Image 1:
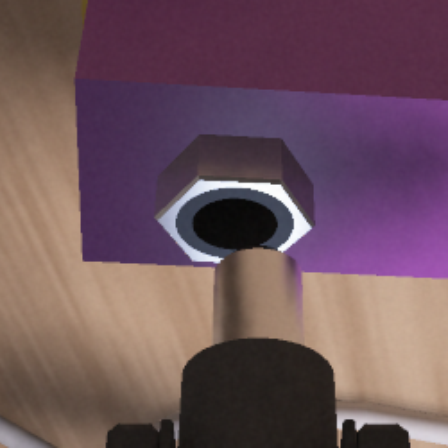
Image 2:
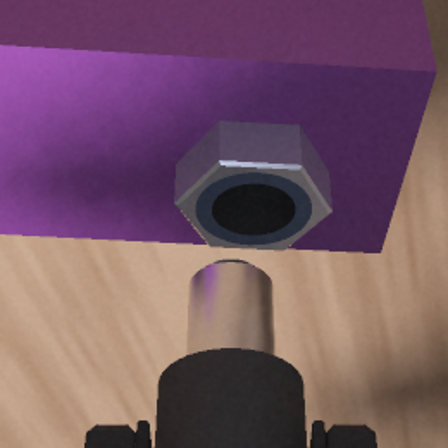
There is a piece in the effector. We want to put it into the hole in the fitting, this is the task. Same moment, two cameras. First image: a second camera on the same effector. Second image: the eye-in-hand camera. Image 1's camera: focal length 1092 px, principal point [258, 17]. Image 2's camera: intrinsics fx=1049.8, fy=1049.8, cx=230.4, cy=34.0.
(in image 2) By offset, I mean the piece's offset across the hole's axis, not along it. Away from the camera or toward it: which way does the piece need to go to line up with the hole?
toward
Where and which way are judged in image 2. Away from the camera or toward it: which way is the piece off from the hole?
away
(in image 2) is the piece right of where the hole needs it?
no
